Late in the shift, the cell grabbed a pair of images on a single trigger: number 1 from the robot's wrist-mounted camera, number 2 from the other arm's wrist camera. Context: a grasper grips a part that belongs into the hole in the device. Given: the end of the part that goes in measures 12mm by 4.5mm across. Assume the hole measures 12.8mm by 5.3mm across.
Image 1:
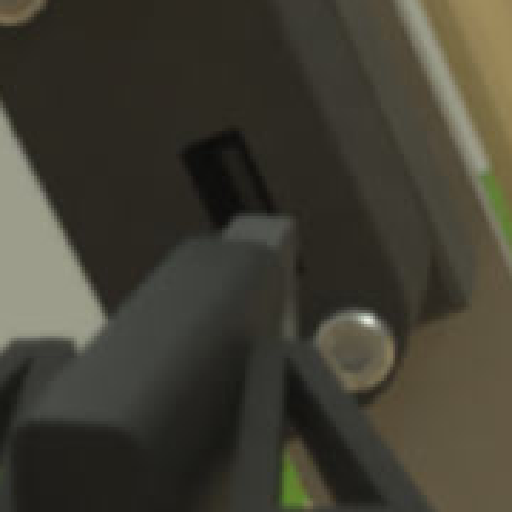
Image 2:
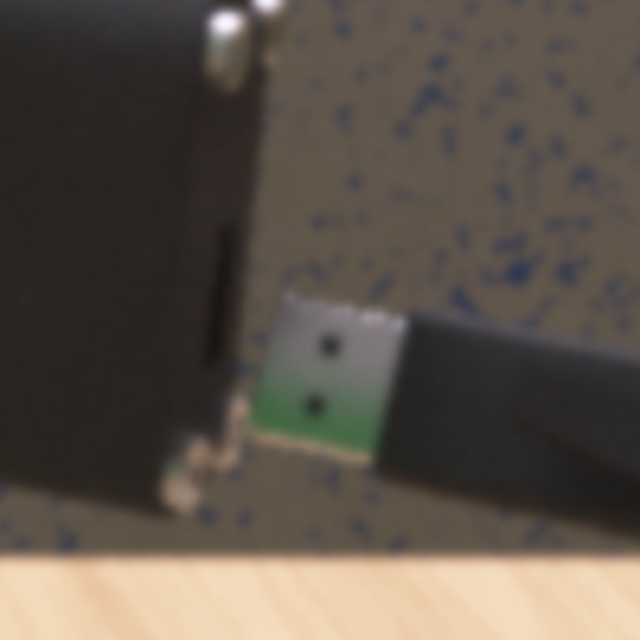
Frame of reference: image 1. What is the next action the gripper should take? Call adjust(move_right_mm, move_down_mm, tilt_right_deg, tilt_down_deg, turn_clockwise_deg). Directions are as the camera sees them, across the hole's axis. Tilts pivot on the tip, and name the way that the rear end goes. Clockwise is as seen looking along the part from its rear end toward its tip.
adjust(-2.6, -5.1, 4, -2, -25)
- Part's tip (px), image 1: (267, 292)
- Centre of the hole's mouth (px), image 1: (242, 212)
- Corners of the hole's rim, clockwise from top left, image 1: (176, 150), (237, 124), (306, 273), (246, 298)
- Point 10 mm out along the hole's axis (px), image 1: (220, 243)
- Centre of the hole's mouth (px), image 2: (220, 295)
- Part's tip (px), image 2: (267, 367)
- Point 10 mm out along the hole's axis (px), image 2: (331, 315)
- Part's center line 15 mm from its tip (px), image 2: (431, 402)
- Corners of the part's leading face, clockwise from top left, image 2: (277, 295), (290, 305), (257, 438), (243, 429)
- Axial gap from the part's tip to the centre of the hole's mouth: 4.8 mm
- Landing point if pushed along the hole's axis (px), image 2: (214, 357)
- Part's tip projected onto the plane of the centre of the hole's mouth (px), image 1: (276, 276)
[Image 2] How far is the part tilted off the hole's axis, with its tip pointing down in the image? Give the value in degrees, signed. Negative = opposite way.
-1
